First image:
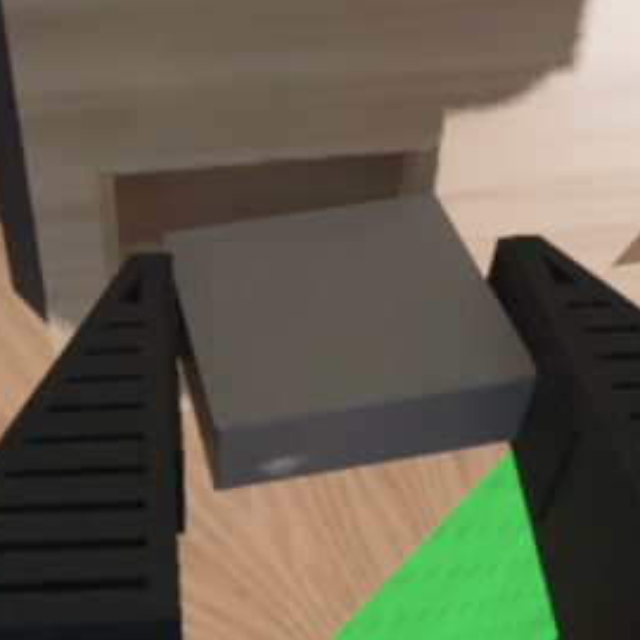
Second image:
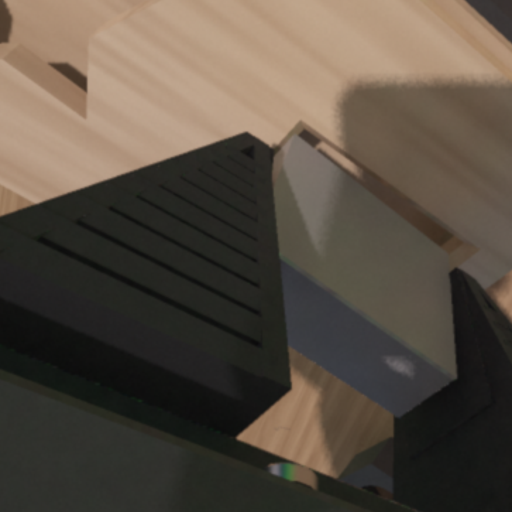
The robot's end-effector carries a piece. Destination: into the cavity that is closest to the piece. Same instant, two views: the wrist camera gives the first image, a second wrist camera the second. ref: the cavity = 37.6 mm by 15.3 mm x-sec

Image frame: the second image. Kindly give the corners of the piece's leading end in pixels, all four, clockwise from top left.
[295, 132], [448, 252], [402, 289], [253, 179]
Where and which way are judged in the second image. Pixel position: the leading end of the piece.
[352, 216]
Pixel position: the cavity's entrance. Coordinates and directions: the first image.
[265, 220]
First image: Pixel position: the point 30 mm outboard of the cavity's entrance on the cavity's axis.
[311, 406]
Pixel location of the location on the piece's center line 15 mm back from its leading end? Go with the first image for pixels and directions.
[332, 334]
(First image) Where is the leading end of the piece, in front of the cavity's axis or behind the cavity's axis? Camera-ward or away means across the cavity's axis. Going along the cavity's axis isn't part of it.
behind
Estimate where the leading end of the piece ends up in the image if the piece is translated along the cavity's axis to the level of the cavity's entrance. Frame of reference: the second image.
[353, 205]
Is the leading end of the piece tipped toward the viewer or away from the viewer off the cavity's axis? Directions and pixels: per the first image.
toward
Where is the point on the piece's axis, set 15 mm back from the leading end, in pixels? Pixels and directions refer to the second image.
[344, 270]
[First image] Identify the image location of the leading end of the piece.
[295, 245]
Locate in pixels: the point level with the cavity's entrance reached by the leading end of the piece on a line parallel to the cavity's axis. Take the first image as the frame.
[291, 229]
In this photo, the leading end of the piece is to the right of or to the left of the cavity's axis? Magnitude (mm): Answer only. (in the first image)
2.9 mm right
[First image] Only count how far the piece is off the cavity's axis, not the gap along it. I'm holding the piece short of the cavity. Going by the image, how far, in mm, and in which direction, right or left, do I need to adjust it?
2.9 mm, left
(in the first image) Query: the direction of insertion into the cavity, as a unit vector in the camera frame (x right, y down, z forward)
[-0.05, -0.64, 0.76]
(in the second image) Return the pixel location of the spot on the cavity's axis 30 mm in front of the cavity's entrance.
[355, 357]
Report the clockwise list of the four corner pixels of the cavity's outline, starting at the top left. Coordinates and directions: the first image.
[113, 184], [421, 160], [407, 253], [120, 275]
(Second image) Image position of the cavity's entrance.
[361, 221]
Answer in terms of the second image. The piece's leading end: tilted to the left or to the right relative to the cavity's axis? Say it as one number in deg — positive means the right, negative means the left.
+3
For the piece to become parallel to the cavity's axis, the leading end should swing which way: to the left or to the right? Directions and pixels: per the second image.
left
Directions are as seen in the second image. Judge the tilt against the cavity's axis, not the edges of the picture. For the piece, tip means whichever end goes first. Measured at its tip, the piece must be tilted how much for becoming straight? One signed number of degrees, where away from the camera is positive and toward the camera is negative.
-6°
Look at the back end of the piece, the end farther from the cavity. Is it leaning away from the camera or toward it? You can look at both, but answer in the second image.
Toward it
